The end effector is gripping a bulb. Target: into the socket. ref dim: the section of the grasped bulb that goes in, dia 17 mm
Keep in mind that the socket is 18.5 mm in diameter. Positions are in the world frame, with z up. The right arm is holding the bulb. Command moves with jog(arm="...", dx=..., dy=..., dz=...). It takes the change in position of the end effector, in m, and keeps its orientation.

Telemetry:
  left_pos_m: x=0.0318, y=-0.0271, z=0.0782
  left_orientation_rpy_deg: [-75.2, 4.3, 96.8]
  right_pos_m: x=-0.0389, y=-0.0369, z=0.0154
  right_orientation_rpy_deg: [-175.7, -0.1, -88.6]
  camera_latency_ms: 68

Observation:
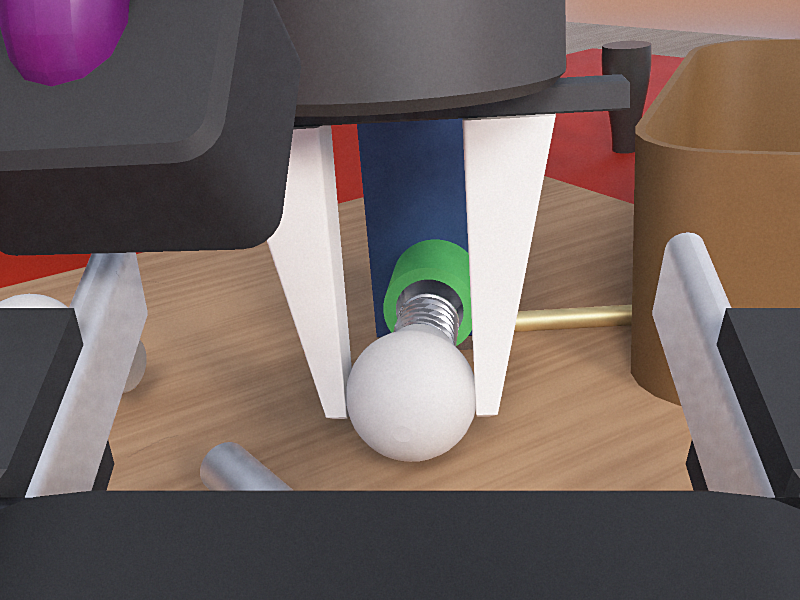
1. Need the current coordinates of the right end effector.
x=-0.0389, y=-0.0369, z=0.0154
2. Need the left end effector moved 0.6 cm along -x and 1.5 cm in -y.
jog(arm="left", dx=-0.0060, dy=-0.0150, dz=0.0000)
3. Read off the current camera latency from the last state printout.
68 ms
